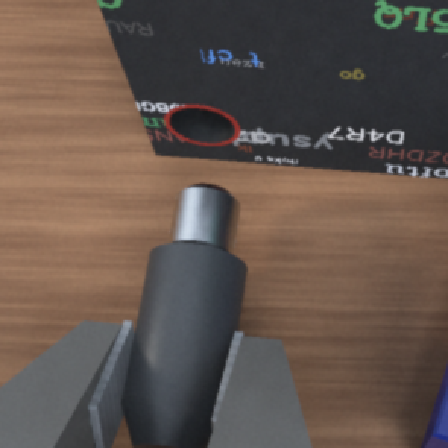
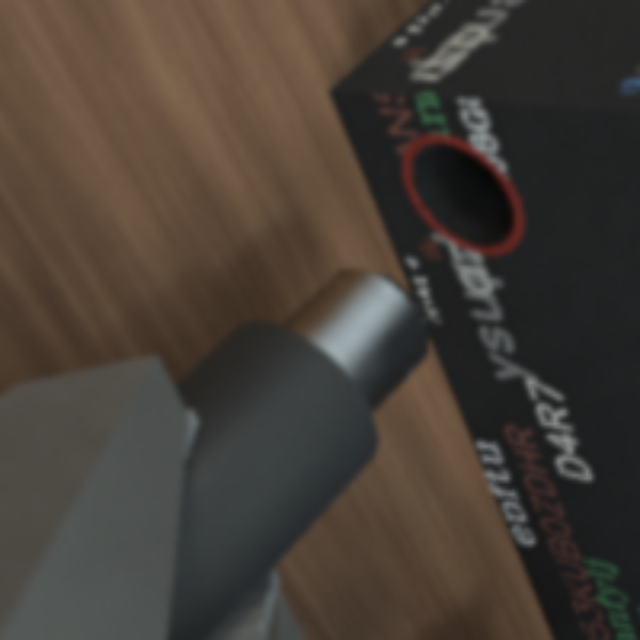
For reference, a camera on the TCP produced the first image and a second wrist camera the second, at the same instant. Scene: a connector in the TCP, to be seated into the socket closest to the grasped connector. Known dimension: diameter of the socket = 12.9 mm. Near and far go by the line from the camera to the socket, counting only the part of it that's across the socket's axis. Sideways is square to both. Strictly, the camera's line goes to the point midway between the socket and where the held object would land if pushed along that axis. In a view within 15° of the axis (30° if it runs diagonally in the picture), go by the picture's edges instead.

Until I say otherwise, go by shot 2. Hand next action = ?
Move the connector 2.5 mm left and 2.3 mm to the near side. Then push it straight in.
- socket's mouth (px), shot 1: (202, 126)
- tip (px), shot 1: (210, 194)
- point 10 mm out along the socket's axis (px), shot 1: (195, 171)
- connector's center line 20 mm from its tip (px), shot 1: (193, 293)
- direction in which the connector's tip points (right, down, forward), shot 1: [0.10, -0.93, 0.35]
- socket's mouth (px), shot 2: (462, 195)
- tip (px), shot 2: (389, 307)
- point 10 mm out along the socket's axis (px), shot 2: (405, 253)
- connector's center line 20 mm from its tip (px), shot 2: (261, 437)
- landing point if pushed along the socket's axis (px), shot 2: (470, 223)
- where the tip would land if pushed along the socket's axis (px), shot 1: (220, 128)
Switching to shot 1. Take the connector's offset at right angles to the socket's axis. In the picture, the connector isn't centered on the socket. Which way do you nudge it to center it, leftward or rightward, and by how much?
Leftward, 3.4 mm
